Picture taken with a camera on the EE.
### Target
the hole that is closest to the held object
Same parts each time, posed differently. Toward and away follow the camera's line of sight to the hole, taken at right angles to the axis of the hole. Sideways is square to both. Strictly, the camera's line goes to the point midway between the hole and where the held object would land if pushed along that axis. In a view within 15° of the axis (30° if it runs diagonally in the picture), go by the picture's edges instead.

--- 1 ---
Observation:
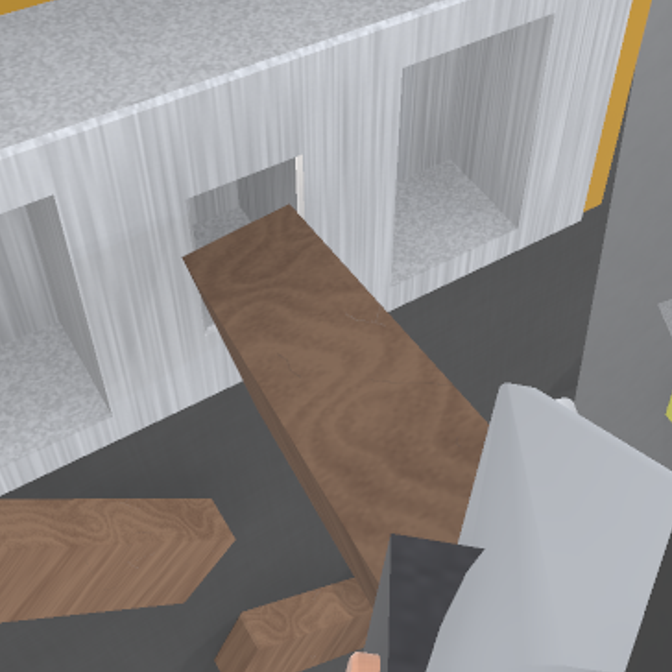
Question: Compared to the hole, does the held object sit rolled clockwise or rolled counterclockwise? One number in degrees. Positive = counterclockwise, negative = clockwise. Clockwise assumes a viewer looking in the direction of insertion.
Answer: 10

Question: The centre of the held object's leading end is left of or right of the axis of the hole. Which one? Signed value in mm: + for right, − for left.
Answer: -3
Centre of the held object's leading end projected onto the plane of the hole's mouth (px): (230, 251)
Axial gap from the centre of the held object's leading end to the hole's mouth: 16 mm

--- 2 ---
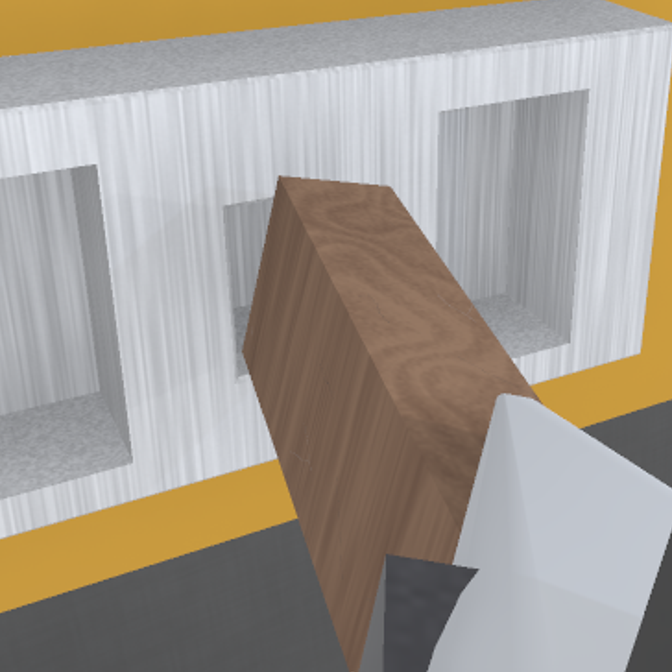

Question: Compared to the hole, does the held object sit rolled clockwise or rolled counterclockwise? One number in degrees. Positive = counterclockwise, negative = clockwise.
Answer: -12
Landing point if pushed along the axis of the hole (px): (286, 238)
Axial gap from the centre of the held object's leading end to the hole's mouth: 13 mm

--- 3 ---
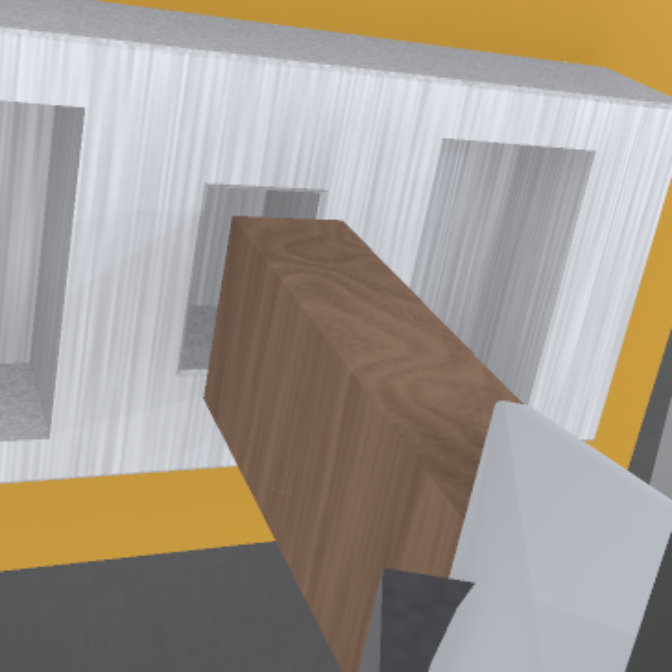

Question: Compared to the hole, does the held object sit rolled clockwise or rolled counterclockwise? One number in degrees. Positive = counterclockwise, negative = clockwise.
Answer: 0

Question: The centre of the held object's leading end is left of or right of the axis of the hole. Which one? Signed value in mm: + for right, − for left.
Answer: 0
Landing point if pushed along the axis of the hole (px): (259, 291)
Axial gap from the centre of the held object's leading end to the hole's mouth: 7 mm

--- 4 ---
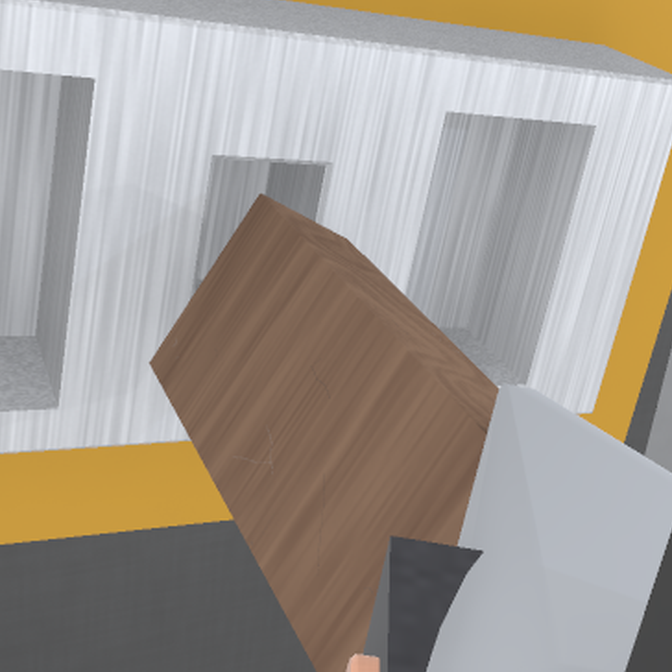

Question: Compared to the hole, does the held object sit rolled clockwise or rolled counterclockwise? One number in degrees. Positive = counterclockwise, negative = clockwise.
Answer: -25

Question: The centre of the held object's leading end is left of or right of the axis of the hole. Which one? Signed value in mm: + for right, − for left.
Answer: -6
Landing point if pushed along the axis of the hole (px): (231, 272)
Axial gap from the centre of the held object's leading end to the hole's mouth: 10 mm

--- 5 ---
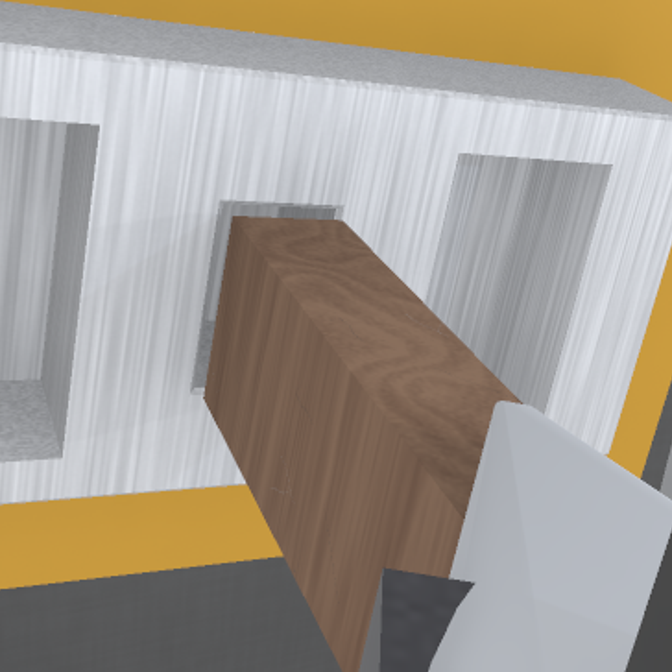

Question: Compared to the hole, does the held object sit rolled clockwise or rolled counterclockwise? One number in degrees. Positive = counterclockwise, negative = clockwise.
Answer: 0

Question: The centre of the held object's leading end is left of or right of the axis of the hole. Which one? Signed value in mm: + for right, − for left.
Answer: 0
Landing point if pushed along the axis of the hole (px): (266, 301)
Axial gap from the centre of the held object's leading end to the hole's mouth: 2 mm

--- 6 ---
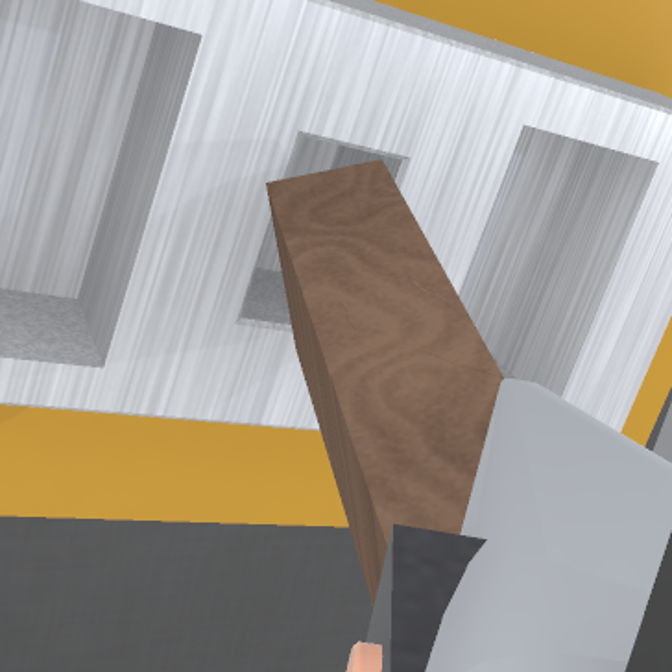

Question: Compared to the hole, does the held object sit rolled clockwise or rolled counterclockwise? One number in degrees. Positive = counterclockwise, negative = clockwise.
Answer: 28

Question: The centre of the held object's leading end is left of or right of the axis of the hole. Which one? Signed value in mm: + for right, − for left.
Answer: 0
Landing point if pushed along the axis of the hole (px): (324, 240)
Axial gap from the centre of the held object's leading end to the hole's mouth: 6 mm

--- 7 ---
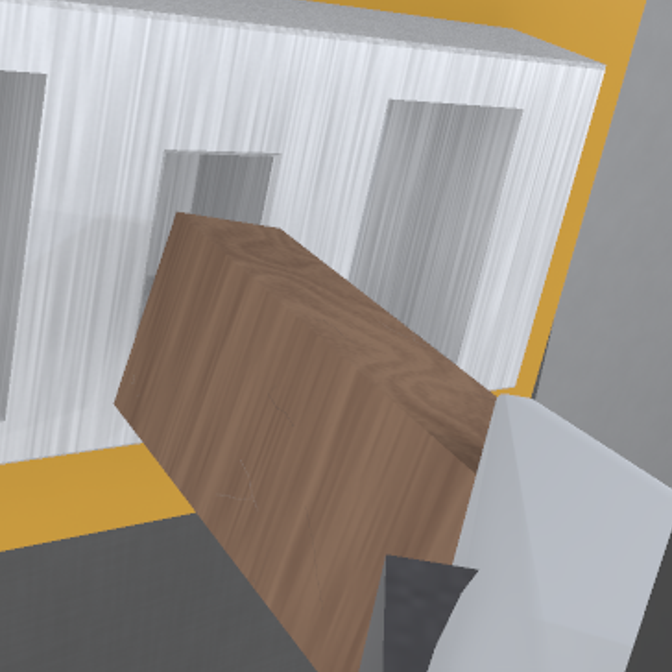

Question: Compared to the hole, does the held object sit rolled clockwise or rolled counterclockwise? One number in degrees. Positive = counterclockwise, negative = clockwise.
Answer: -9

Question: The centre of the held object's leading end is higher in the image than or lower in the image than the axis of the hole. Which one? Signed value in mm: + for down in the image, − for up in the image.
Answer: 9
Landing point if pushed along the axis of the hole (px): (168, 284)
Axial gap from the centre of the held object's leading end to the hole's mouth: 11 mm
